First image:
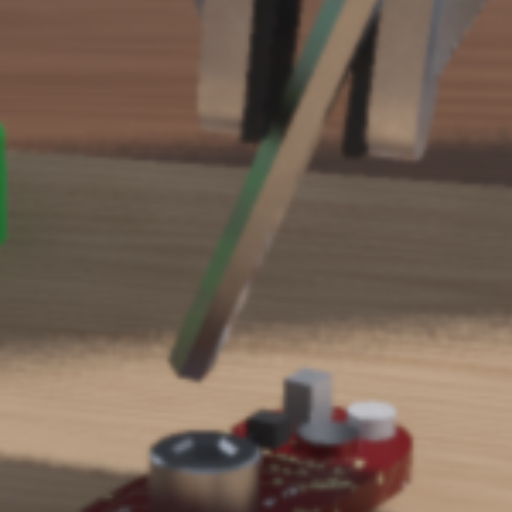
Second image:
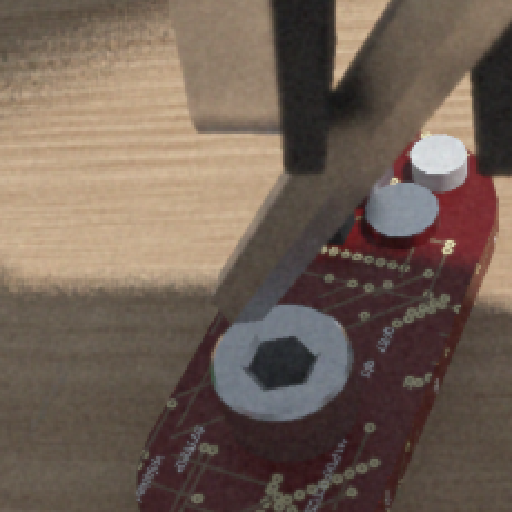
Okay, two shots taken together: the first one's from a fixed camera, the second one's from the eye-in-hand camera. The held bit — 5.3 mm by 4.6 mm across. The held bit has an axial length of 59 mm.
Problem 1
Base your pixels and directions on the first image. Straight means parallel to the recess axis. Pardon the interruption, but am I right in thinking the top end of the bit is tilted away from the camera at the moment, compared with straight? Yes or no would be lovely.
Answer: No
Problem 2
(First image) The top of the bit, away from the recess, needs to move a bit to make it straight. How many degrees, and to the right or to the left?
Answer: 16.9° to the left
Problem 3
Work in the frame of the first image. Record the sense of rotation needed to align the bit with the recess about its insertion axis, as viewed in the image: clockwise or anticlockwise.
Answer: clockwise
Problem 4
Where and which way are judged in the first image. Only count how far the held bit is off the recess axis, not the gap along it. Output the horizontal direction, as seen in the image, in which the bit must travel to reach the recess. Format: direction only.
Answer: right
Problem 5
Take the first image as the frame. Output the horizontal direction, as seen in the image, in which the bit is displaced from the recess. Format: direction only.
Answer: left
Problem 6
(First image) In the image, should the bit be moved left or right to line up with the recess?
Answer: Right
